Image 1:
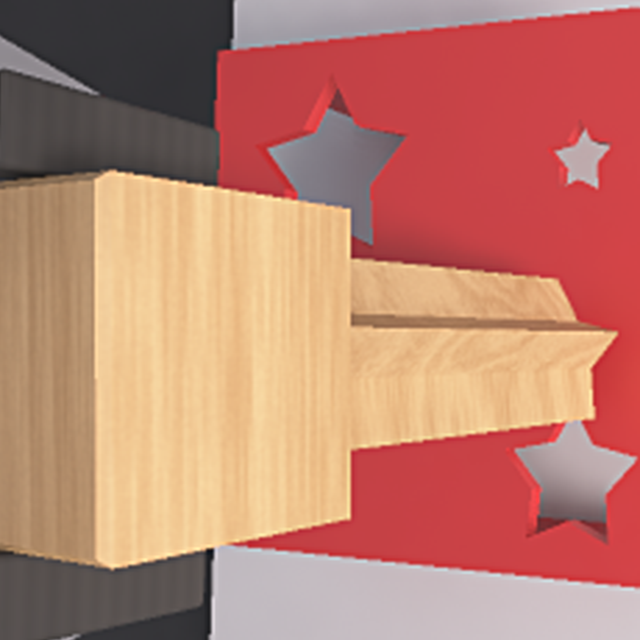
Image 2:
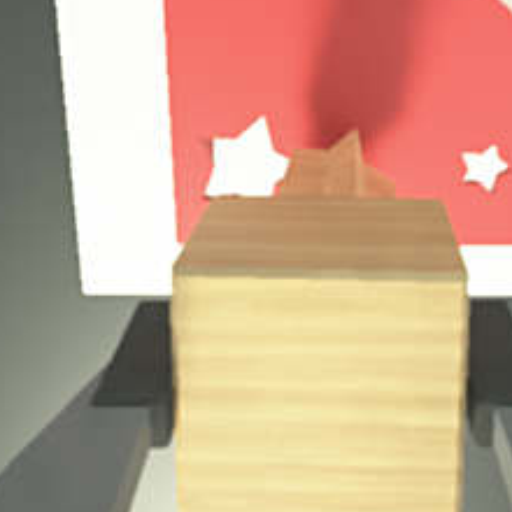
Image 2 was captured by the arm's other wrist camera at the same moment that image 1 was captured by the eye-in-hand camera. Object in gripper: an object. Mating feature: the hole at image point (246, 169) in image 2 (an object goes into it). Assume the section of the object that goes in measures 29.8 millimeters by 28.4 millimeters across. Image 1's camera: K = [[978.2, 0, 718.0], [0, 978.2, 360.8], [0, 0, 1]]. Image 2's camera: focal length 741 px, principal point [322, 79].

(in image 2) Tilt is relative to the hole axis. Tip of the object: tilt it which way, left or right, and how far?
3° to the left
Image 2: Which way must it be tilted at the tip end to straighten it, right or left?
left
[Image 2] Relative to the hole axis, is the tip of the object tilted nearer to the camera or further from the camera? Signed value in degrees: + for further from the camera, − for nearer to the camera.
6
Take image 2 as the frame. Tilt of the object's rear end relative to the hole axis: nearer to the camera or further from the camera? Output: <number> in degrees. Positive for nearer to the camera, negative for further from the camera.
6
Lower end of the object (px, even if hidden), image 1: [560, 355]
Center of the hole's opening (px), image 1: [568, 478]
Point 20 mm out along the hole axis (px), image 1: [520, 487]
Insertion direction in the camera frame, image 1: [0.33, 0.03, 0.95]
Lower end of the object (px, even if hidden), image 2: [338, 178]
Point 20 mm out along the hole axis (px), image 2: [239, 198]
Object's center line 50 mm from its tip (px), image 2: [332, 246]
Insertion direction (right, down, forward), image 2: [0.00, -0.27, 0.96]
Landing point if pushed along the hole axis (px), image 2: [337, 170]
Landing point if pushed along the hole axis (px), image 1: [573, 355]
